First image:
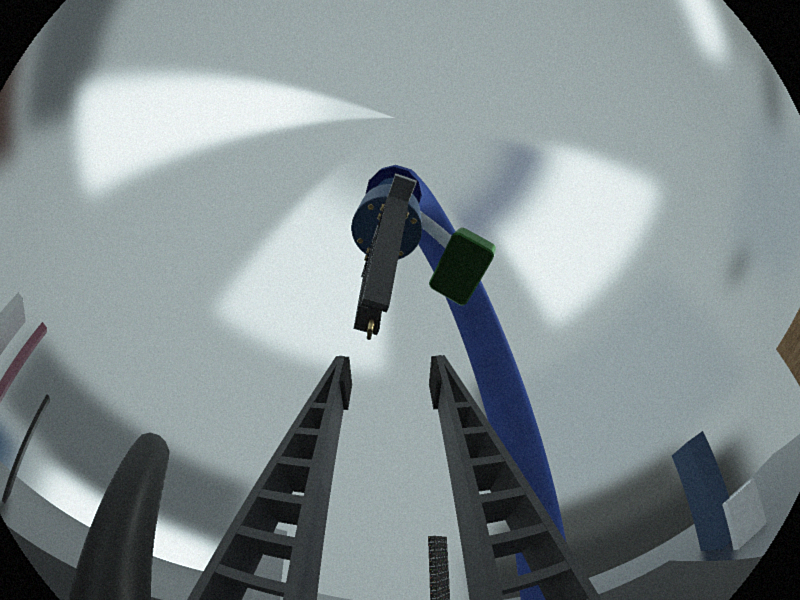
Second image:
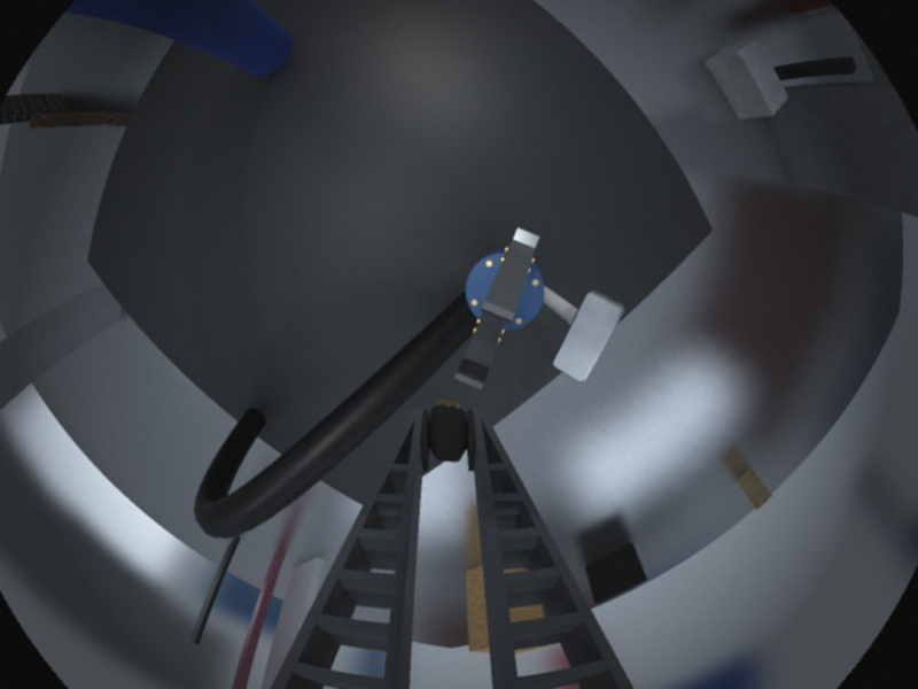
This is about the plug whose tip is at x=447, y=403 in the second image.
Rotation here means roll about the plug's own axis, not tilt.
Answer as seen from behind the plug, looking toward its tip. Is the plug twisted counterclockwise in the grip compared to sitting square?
no

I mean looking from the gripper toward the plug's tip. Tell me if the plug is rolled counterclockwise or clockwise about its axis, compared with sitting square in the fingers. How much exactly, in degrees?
10° clockwise
